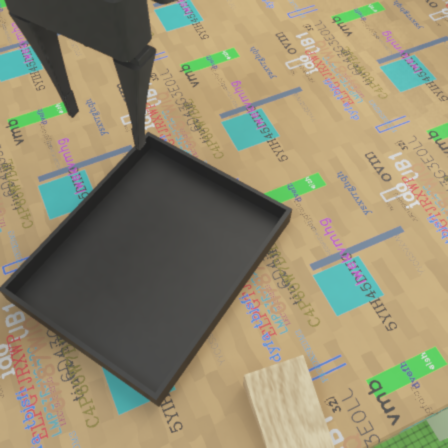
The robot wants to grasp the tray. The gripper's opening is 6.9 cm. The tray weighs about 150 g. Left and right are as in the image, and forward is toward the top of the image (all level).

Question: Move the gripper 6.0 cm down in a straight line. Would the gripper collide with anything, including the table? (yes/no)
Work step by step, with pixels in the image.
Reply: Path of the gripper's tip: (106, 129) to (117, 169)
Height above the table: 7.9 cm to 1.9 cm
Nothing is in the way.
Answer: no
